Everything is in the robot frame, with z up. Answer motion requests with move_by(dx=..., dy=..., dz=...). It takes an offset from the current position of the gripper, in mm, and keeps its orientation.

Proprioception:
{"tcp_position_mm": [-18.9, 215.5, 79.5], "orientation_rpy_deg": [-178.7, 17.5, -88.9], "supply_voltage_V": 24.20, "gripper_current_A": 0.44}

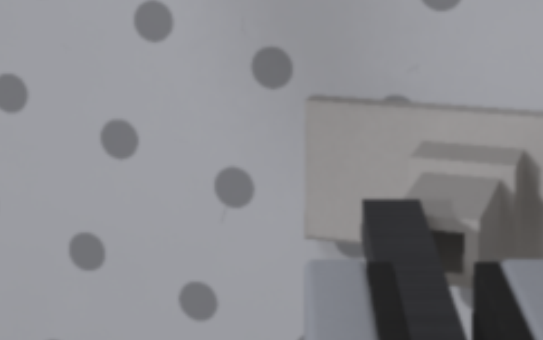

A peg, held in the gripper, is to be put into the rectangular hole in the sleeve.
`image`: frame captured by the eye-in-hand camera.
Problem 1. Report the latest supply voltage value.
24.20 V
